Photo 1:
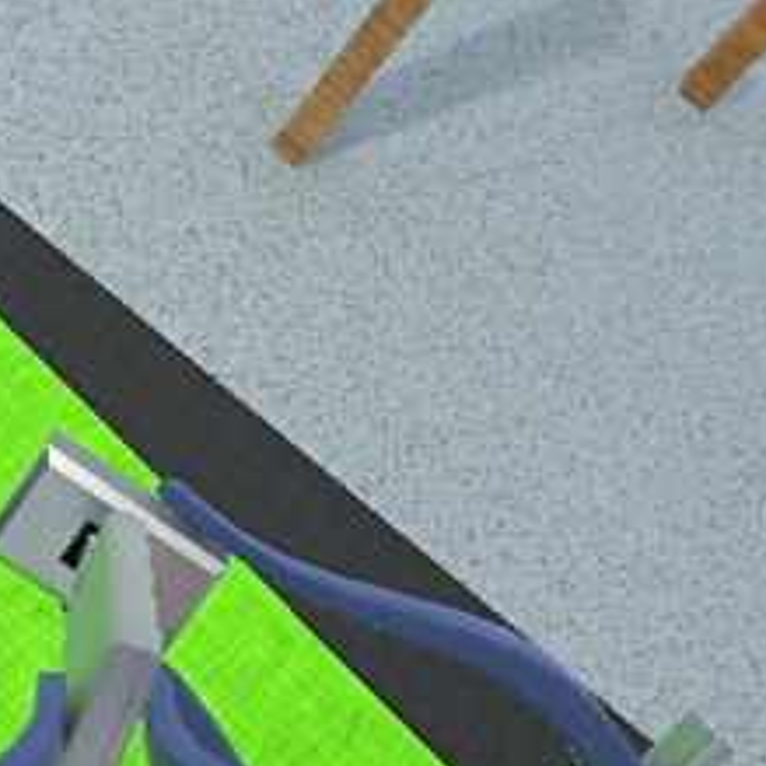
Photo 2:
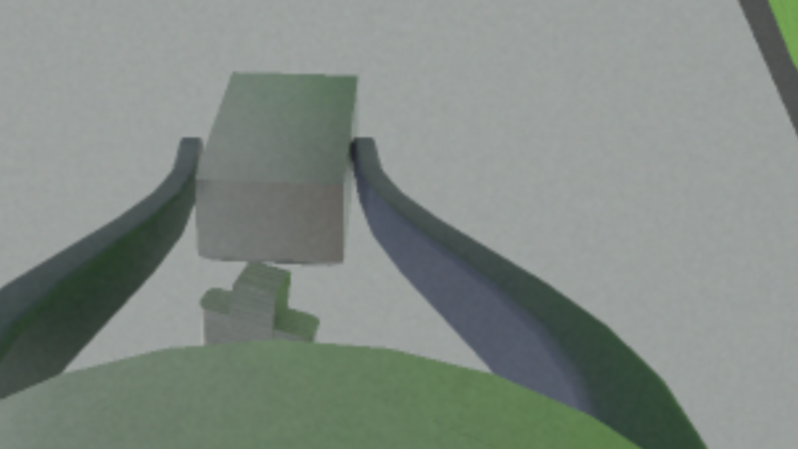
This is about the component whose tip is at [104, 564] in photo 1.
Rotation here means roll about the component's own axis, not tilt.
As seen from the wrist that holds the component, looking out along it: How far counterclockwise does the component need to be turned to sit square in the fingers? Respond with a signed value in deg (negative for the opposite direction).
+22
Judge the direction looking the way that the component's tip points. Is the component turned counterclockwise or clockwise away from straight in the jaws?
Clockwise
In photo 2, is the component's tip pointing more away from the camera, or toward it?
Toward
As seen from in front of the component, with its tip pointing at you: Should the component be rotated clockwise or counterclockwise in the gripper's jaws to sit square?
Clockwise
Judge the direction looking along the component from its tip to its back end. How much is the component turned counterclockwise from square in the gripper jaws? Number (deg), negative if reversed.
+22
